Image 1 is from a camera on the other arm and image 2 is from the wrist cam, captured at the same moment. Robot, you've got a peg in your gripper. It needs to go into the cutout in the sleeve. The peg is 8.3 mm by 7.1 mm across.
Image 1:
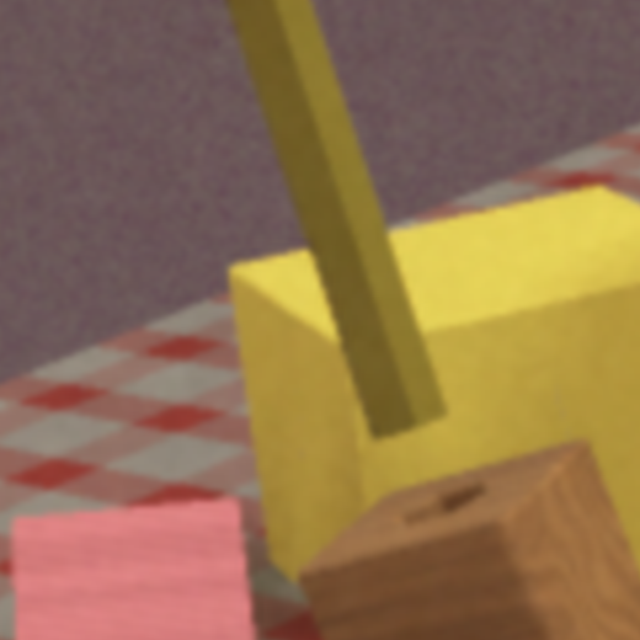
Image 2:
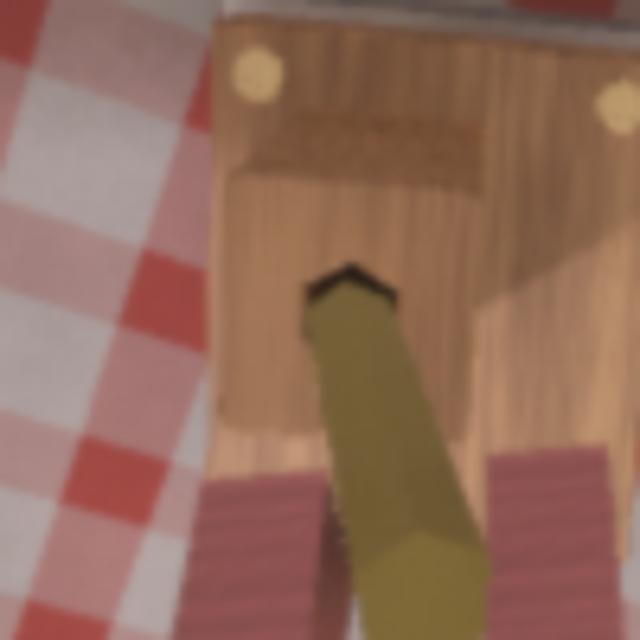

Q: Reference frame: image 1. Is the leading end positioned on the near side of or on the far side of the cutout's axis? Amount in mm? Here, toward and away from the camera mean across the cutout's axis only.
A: 0.9 mm to the far side
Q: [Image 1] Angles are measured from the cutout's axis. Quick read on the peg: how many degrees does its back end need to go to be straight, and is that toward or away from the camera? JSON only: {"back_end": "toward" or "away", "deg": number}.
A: {"back_end": "toward", "deg": 7}
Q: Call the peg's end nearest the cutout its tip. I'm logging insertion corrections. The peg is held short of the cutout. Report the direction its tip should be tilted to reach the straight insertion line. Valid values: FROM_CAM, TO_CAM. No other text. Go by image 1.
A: FROM_CAM
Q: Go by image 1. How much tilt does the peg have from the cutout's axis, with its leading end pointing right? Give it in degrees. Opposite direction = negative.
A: -4
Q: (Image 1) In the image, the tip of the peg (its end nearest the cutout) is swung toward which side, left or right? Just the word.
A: left
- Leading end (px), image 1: [410, 428]
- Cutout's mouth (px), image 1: [442, 504]
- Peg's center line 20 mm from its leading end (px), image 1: [344, 229]
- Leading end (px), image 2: [350, 328]
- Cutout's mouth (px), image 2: [350, 313]
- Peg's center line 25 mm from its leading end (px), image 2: [372, 405]
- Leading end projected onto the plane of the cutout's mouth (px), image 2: [358, 309]
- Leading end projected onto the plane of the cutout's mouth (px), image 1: [441, 502]
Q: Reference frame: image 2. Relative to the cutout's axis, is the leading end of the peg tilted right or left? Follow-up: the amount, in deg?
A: 8° left
